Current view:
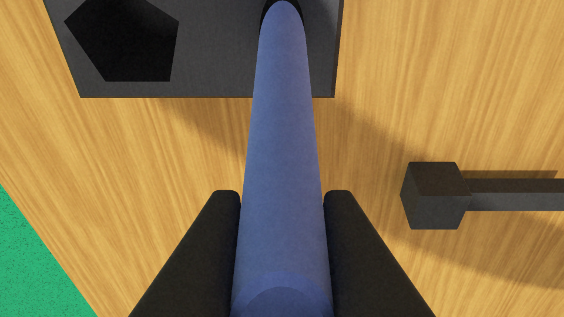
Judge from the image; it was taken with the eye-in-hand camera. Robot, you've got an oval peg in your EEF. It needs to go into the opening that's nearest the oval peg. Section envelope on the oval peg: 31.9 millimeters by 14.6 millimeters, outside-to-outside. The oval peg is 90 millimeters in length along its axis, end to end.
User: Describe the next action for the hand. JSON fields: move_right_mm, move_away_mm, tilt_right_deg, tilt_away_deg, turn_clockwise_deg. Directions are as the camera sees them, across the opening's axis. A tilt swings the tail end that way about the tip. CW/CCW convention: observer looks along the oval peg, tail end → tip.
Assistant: {"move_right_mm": -0.1, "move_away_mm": 0.0, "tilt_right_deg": 0, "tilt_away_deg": 0, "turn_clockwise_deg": 0}
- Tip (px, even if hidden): [282, 51]
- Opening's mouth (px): [281, 39]
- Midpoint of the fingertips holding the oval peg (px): [282, 216]
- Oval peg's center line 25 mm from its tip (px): [282, 93]
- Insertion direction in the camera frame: [0.00, -0.65, 0.76]
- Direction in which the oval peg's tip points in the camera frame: [0.00, -0.65, 0.76]
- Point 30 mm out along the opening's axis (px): [281, 86]
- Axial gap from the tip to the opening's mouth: 9 mm
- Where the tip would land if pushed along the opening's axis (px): [282, 39]
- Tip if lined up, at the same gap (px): [281, 51]
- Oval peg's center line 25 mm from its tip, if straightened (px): [282, 93]
